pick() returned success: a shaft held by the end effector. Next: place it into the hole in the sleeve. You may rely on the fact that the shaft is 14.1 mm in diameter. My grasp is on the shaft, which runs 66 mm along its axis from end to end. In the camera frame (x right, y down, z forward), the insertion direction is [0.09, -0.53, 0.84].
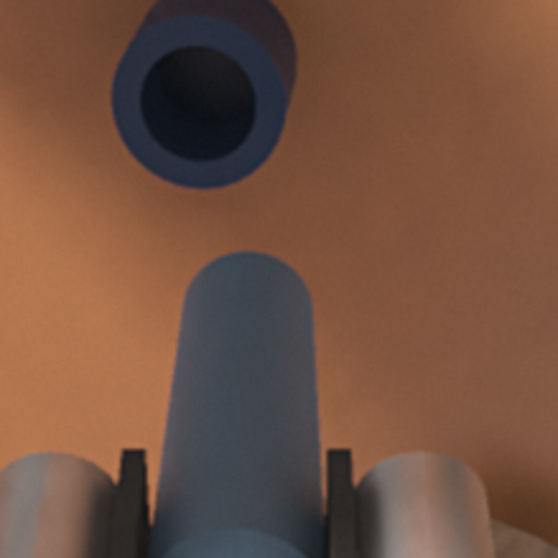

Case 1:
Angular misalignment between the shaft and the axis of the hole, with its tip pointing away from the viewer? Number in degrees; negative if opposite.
5

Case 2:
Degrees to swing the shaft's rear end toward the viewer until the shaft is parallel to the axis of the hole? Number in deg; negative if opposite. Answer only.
-5

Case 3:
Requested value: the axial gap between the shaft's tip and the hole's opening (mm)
38.2

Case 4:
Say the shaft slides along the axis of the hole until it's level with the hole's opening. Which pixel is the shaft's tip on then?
[278, 184]

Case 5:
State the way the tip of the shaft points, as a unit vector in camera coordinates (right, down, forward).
[0.00, -0.48, 0.88]

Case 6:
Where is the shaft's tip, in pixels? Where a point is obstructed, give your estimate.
[247, 308]

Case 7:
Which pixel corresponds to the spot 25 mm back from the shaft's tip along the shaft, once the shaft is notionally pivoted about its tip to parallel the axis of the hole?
[221, 416]

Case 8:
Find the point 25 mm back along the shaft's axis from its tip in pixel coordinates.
[243, 401]

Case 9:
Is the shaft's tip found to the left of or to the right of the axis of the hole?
Right

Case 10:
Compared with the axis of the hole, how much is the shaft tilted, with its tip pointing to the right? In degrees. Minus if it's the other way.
-4

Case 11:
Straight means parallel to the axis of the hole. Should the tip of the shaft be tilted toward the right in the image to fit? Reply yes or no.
yes

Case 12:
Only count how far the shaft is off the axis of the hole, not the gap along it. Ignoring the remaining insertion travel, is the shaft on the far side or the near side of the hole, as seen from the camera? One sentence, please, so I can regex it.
It is on the far side.

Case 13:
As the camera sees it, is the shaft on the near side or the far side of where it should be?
the far side

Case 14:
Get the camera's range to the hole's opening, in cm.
21.6 cm

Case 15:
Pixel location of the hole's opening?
[198, 104]
